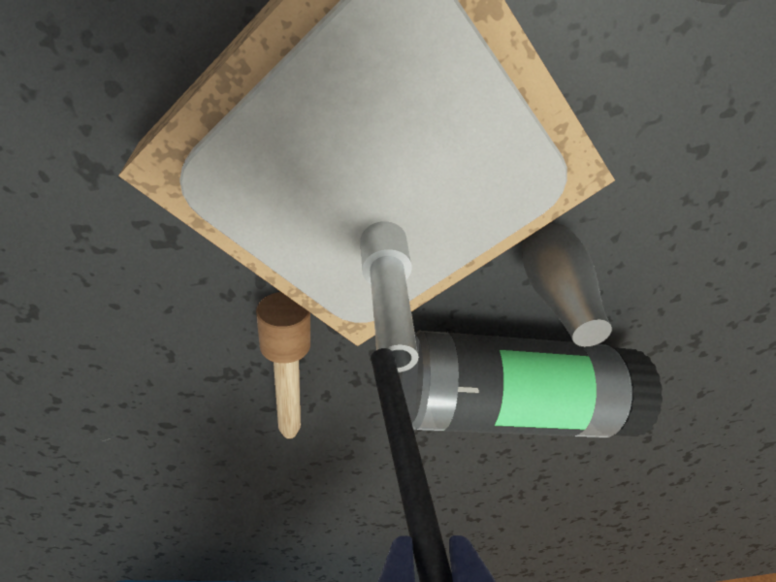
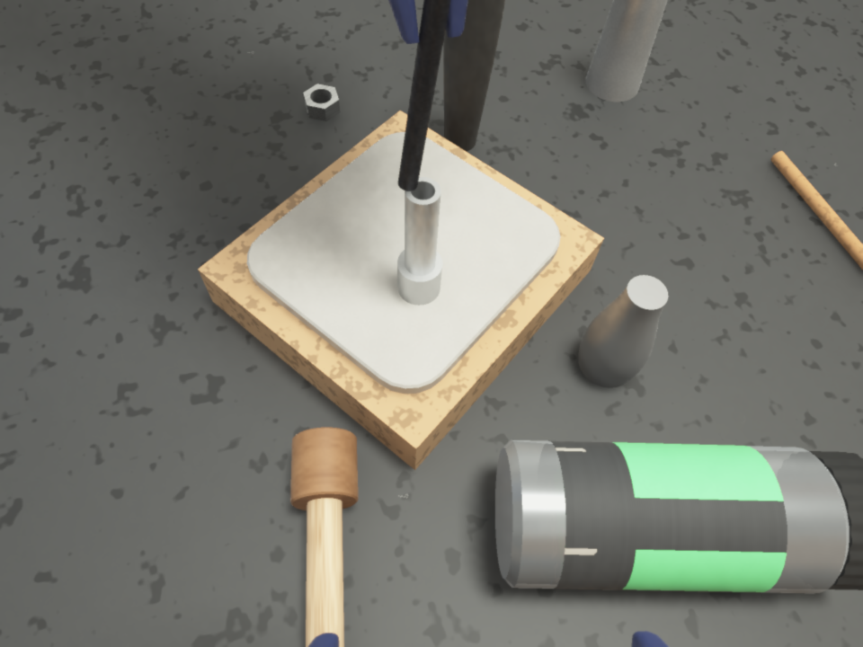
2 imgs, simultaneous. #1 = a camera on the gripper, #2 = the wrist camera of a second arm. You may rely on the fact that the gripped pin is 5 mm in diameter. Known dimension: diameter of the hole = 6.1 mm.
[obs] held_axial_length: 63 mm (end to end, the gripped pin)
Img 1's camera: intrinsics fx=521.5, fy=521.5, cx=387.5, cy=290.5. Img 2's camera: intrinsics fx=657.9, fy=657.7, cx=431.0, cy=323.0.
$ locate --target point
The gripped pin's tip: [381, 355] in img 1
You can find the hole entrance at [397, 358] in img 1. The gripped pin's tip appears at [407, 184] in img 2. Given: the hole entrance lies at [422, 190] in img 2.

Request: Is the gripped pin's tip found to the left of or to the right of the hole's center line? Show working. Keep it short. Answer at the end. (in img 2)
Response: Tip at [407, 184], hole at [422, 190]
Gap along the axis ≈ 0.4 mm
Pushed straight in, it lands at [407, 185]
Its miss has a component of 15.5 px to the left
Scale that way ≈ 4.08 px/mm
Offset = 15.5 / 4.08 = 3.8 mm
Answer: Left

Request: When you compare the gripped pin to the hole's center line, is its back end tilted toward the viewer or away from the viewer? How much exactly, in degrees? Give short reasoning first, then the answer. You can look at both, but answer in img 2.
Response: If it were straight, the gripped pin would be seen about 42° from end-on
It's seen about 44° from end-on
Its back end leans 44 - 42 = 2° away from the viewer, so its tip points toward the viewer
Answer: Away, 2°

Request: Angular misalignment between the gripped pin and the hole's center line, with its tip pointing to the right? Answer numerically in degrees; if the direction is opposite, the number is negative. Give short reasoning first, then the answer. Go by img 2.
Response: Tip at [407, 184]
30 mm back along its center line: [424, 83]
If it were straight, that would be at [408, 85]
The difference has a component of 15.2 px to the right
At about 4.85 px/mm, that's 15.2 / 4.85 = 3.1 mm
Its back end leans asin(3.1 / 30) = 6° that way, so its tip points to the left
Answer: -6

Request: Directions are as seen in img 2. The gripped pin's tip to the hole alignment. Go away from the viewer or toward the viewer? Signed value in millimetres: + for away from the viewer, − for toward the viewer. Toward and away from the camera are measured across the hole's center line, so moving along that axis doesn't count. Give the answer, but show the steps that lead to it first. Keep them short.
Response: Img 2: tip at [407, 184], hole at [422, 190]
Img 1: tip at [381, 355], hole at [397, 358]
Let g be the gap along the axis, d the offset away from img 2's camera, and s the offset to the right in img 2
s ≈ -3.8 mm
In img 2 it looks 1.2 mm out along the axis: 0.67 g + 0.75 d + 0.01 s = 1.2
In img 1 it looks -1.2 mm out along the axis: 0.76 g - 0.62 d + 0.18 s = -1.2
Solving: g = 0.4 mm, d = 1.3 mm
Answer: -1.3

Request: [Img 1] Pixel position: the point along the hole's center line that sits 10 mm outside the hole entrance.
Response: [402, 396]

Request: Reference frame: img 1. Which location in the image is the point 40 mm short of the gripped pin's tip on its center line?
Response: [427, 544]

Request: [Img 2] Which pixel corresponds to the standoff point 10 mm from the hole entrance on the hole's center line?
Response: [424, 161]

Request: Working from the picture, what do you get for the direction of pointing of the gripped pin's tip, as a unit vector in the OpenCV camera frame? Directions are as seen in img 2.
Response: [-0.14, 0.53, 0.84]

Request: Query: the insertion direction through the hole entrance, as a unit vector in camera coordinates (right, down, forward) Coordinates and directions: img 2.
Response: [-0.04, 0.50, 0.86]

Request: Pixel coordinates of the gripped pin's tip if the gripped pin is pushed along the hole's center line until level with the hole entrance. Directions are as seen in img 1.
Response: [381, 353]
